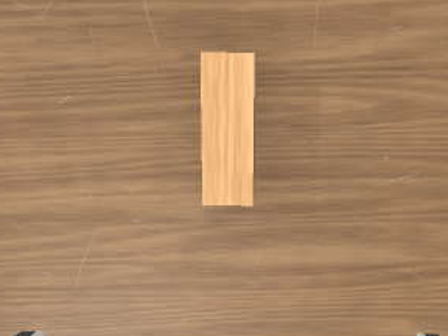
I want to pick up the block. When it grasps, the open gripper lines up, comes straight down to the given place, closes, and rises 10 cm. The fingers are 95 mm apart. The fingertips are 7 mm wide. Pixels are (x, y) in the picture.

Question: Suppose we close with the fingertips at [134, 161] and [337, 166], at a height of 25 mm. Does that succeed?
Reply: No
